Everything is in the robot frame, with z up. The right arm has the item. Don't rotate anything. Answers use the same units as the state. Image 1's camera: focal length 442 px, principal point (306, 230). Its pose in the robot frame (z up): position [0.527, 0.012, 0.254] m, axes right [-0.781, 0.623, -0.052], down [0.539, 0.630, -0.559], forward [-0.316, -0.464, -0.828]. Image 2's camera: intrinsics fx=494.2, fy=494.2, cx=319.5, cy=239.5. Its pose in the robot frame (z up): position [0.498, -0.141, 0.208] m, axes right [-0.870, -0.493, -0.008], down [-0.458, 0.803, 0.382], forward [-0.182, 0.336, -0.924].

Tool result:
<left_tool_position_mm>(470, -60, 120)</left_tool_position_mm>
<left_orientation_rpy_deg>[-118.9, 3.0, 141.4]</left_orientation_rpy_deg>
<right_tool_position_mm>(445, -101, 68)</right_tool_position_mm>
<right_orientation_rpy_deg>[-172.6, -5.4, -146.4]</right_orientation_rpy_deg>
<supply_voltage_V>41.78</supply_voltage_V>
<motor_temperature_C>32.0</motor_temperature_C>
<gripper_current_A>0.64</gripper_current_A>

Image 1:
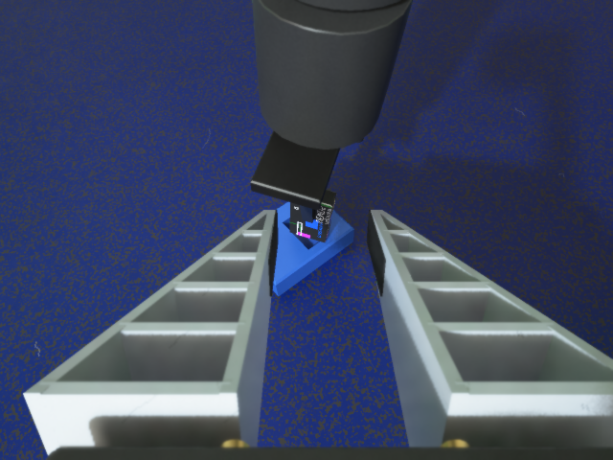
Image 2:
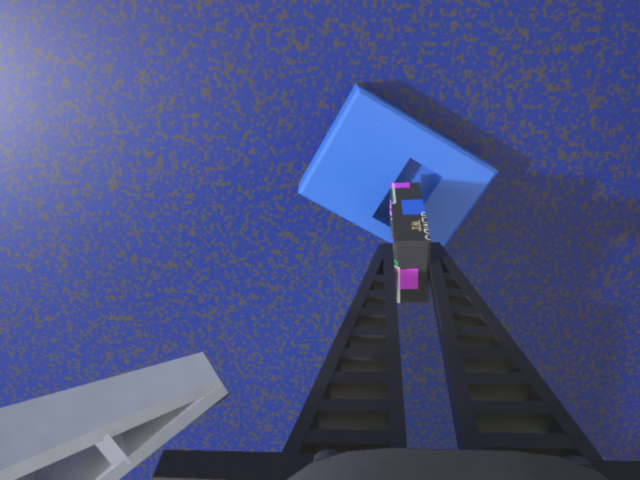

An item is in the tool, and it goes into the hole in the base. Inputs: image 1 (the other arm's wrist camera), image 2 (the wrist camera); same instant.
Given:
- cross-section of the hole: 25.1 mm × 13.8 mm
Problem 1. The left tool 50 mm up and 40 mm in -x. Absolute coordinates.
(430, -60, 170)
